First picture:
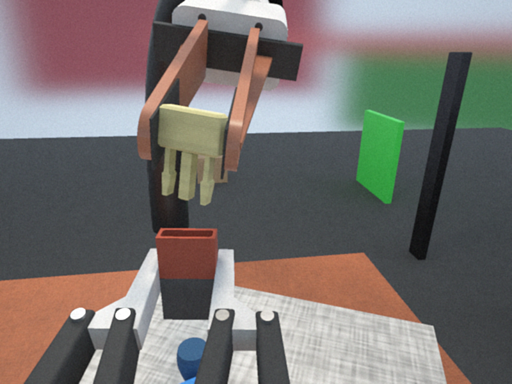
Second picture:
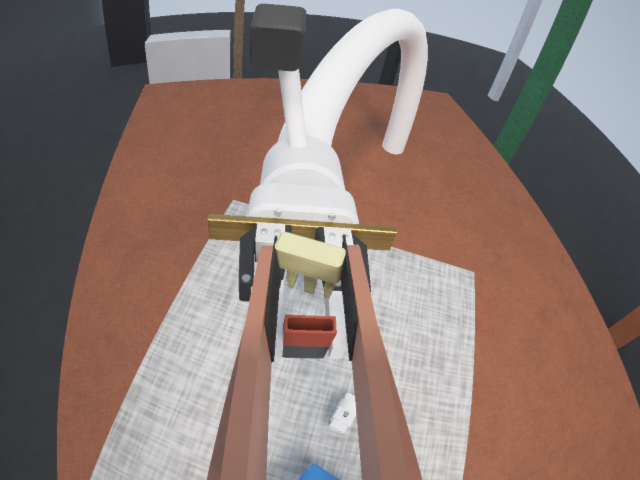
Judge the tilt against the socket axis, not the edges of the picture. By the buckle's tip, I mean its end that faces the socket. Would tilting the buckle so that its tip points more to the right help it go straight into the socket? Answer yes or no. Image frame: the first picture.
yes
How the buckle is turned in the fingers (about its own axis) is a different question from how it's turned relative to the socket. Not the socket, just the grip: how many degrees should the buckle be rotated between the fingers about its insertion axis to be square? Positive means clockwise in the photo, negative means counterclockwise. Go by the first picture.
-19°
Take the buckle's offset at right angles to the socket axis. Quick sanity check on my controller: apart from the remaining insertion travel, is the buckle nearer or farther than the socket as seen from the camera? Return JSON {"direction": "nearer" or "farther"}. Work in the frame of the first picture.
{"direction": "nearer"}
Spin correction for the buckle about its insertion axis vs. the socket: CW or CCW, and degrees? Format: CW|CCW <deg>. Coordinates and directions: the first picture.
CCW 19
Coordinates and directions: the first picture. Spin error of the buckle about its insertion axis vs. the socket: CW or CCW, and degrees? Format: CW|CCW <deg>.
CW 19
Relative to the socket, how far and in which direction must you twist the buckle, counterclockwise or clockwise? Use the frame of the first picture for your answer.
Twist it 19° counterclockwise.
